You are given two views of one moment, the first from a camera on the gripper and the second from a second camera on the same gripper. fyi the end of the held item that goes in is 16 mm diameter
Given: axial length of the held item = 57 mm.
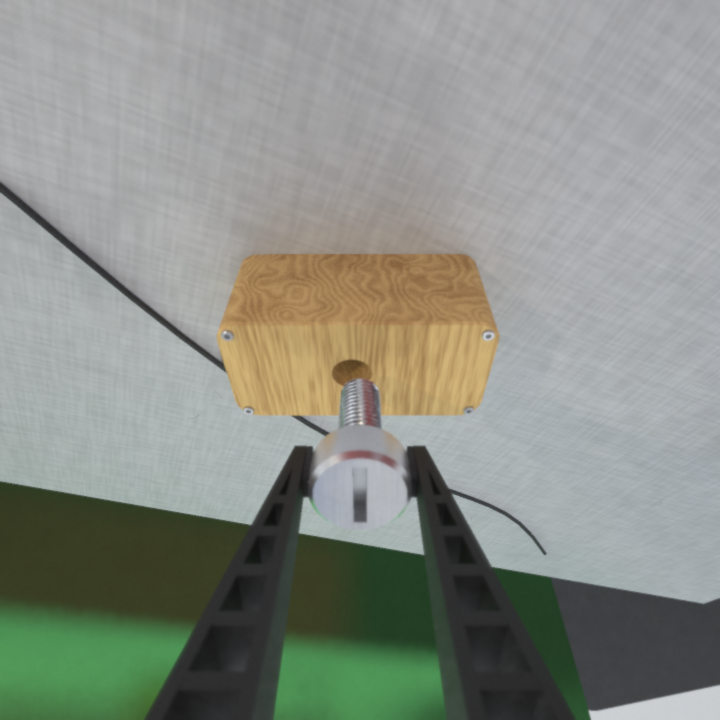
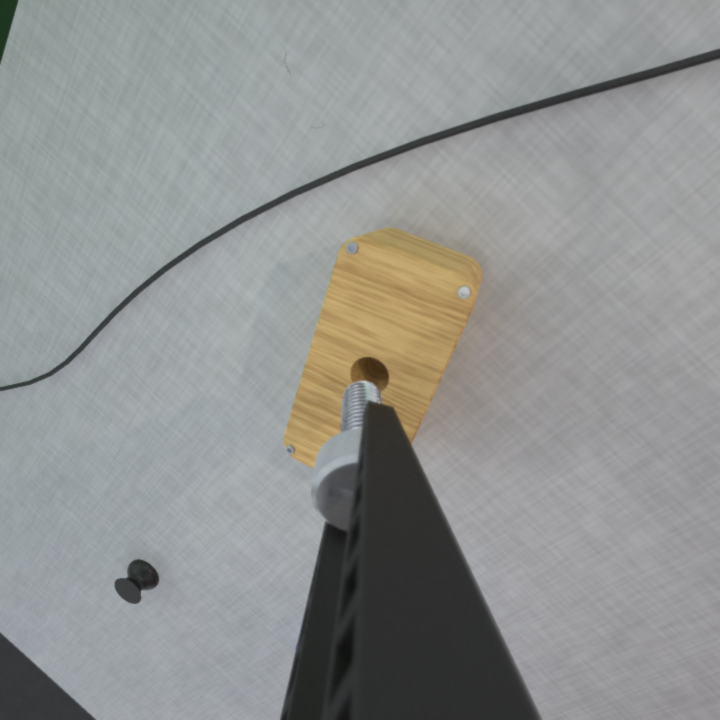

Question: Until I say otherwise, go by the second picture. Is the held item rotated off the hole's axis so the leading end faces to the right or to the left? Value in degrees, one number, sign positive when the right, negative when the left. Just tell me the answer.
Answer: -17.0
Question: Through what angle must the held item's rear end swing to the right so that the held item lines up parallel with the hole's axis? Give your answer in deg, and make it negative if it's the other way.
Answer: -17.0
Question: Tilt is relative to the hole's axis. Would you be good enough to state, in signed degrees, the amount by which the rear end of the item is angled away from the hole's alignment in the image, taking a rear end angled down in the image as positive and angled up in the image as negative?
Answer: +5.9°
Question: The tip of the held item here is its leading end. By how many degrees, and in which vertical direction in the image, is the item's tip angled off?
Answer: 5.9° up
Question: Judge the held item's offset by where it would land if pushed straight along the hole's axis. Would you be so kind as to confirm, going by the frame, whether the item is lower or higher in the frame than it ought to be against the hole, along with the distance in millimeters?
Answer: Lower, 3.8 mm
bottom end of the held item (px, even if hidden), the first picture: [359, 394]
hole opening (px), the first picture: [352, 373]
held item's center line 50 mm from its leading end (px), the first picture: [359, 479]
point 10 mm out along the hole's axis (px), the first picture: [351, 391]
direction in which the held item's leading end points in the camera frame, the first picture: [0.00, -0.45, 0.89]
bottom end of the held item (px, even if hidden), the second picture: [362, 396]
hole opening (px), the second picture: [369, 375]
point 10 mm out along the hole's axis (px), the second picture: [362, 385]
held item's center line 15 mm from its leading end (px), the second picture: [362, 417]
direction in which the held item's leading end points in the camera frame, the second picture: [0.00, -0.45, 0.89]
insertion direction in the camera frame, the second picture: [0.29, -0.34, 0.89]
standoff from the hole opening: 13.0 mm
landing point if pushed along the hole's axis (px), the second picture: [371, 384]
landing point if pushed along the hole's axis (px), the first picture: [360, 370]
